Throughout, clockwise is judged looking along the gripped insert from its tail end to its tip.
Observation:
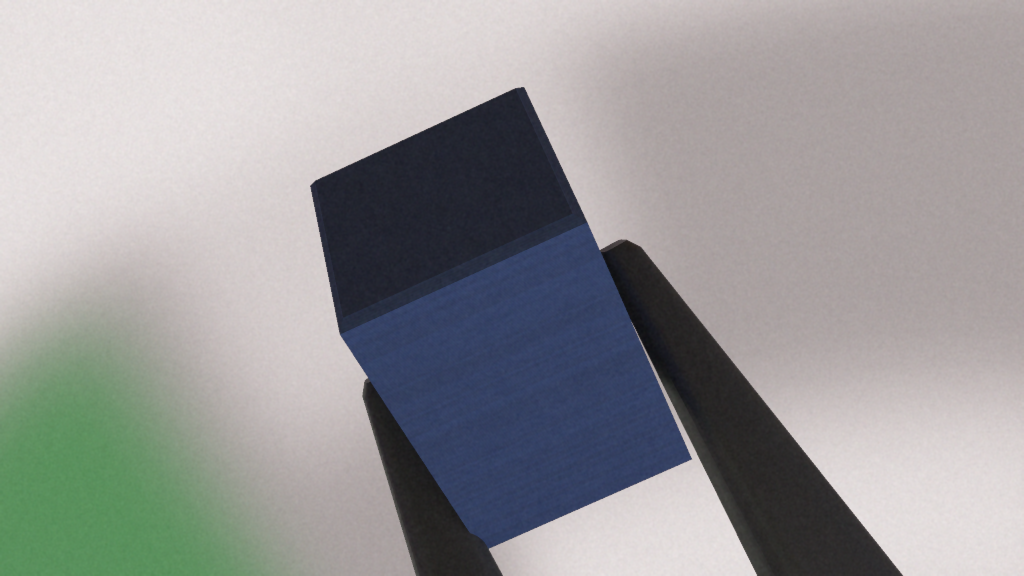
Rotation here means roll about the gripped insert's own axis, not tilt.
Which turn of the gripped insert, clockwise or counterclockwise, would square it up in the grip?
Clockwise
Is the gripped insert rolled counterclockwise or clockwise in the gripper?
Counterclockwise
